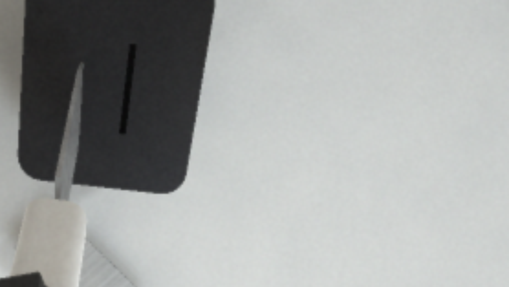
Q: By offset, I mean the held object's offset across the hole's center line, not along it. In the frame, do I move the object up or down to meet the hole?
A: up
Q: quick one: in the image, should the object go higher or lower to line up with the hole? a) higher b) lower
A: a
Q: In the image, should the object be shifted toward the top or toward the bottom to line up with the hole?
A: Toward the top
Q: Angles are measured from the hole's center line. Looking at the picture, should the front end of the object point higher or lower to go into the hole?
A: lower
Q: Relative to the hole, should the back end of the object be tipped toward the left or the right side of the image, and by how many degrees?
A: Toward the right side, 5 degrees
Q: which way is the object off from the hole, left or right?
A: left
